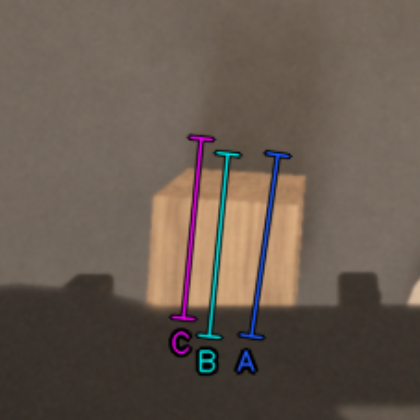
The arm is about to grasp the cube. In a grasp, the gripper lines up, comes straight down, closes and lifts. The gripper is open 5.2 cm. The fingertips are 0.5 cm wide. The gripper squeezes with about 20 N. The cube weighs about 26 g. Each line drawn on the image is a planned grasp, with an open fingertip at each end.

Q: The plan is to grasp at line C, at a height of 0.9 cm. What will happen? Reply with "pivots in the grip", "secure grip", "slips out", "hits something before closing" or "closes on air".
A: secure grip
